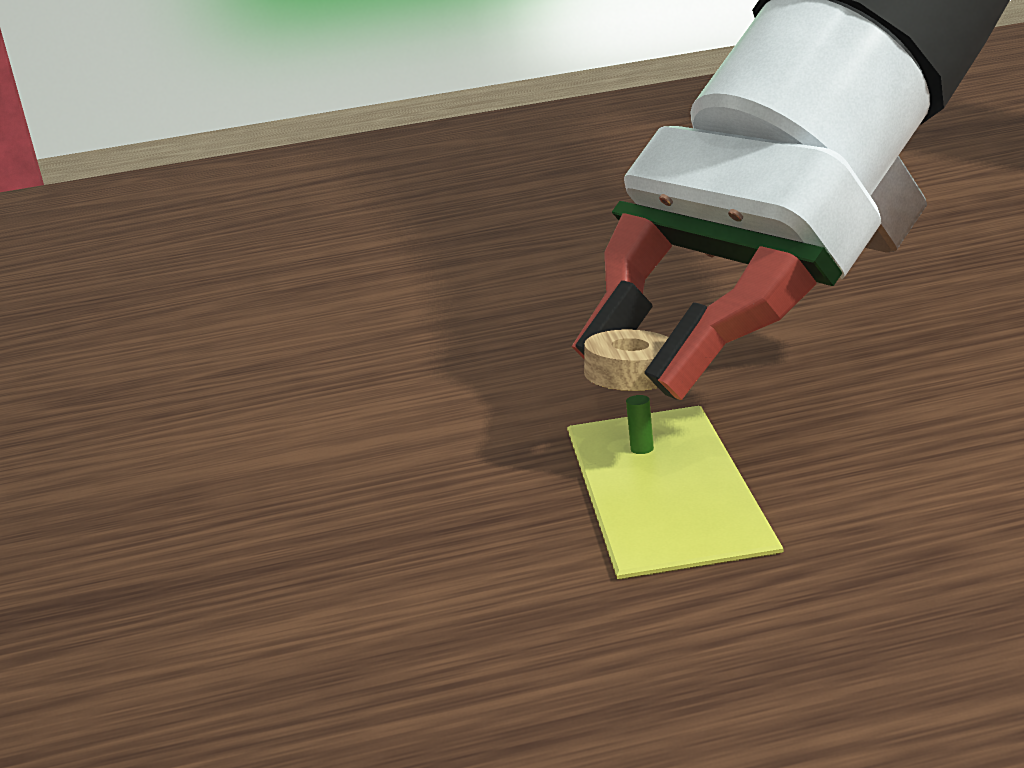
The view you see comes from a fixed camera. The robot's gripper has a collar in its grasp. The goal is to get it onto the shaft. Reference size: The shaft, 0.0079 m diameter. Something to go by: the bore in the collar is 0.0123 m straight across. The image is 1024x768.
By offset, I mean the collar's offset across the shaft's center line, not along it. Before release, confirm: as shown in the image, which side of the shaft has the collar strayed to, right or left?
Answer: Left
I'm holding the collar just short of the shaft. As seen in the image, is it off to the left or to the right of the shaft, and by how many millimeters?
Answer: To the left, 1.9 mm
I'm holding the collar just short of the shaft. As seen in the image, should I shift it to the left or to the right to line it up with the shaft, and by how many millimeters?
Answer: To the right, 1.9 mm
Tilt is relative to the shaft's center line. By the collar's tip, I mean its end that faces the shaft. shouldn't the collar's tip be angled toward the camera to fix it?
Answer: no
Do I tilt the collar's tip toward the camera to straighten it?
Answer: No.
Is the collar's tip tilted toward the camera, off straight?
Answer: Yes.
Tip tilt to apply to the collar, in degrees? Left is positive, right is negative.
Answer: -7°
